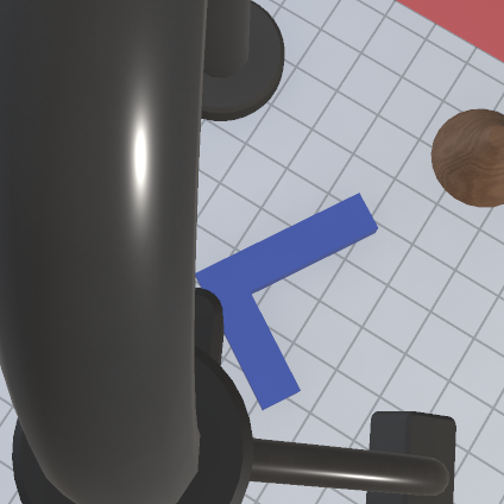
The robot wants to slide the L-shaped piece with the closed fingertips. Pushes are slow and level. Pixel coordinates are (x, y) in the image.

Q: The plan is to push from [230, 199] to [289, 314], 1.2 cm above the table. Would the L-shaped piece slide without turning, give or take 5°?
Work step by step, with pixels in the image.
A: In the image, it goes mostly down.
The center of mass is at [275, 288].
The push's line passes through the center of mass.
Pushing down, through the center of mass, slides it with almost no turn.
Answer: Yes
